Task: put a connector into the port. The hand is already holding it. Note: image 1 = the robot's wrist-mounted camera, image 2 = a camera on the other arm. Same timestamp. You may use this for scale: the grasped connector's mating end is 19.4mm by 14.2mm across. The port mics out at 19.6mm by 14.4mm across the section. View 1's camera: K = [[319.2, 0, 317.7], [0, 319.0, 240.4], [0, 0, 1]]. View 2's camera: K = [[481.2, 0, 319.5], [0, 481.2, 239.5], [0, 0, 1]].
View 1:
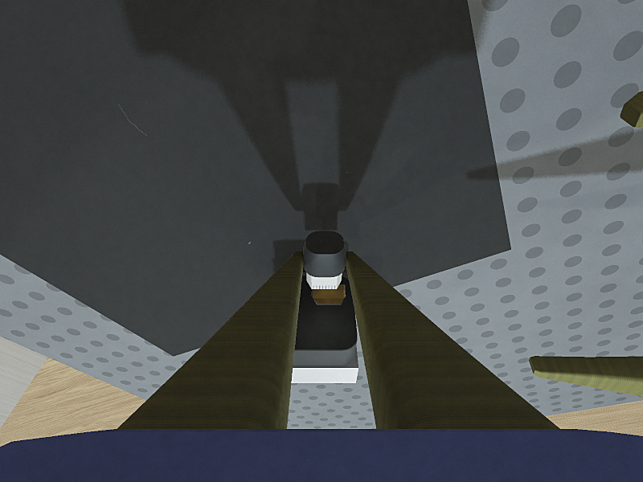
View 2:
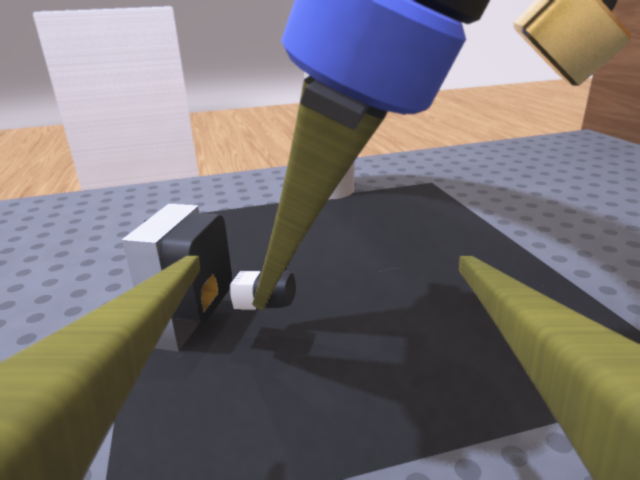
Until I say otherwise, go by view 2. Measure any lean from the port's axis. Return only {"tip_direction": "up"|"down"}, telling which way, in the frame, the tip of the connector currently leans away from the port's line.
{"tip_direction": "down"}
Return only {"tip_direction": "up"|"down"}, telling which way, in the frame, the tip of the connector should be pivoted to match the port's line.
{"tip_direction": "up"}
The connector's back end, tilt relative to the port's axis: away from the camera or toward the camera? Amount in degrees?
toward, 3°
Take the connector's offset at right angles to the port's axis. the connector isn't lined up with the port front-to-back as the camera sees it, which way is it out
back, away from the camera
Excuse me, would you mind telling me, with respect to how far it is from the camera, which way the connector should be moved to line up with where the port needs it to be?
Nearer the camera
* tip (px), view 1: (324, 278)
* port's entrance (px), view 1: (328, 294)
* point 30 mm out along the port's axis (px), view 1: (329, 259)
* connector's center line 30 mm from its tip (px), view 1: (324, 244)
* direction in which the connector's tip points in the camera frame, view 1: [0.00, 0.67, 0.75]
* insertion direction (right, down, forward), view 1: [0.00, 0.74, 0.67]
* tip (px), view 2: (237, 288)
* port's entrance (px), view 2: (209, 291)
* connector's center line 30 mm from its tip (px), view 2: (288, 289)
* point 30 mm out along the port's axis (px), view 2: (259, 296)
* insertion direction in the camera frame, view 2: [-0.97, -0.07, 0.22]
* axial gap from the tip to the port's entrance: 16.0 mm
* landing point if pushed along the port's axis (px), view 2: (211, 285)
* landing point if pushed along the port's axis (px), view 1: (323, 296)
